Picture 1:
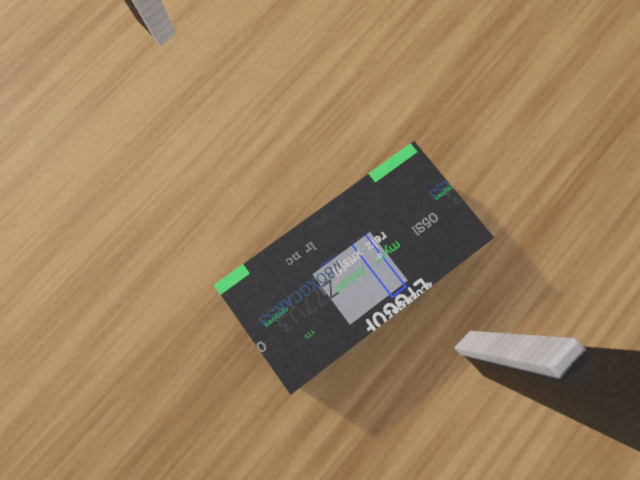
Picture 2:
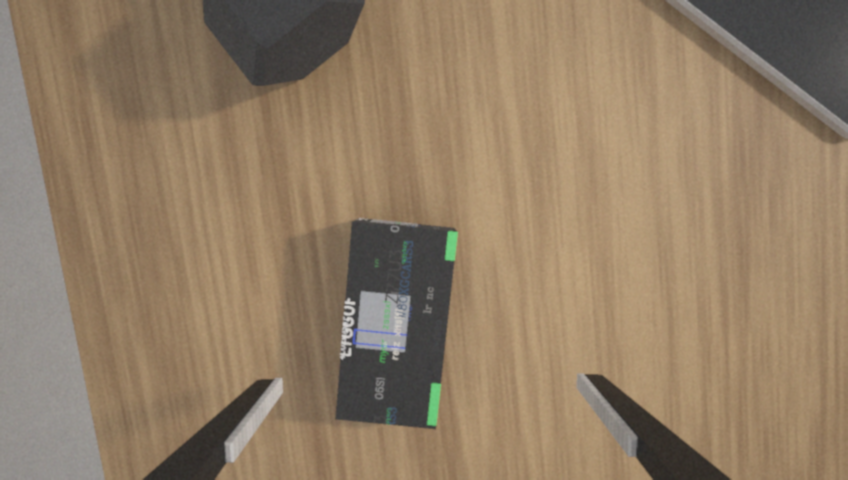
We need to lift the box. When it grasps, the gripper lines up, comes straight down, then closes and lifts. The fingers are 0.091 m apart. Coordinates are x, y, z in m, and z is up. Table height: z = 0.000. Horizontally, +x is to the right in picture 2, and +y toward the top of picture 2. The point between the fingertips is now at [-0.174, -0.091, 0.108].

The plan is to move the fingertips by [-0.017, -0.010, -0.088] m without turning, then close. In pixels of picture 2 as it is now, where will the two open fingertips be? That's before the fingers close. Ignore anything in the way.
[305, 328] and [484, 325]

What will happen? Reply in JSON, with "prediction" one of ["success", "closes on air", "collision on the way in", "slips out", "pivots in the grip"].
{"prediction": "success"}

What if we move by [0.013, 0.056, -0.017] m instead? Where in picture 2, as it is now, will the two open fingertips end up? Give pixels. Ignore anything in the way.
[333, 202] and [605, 197]

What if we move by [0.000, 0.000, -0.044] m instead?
[317, 337] and [540, 334]
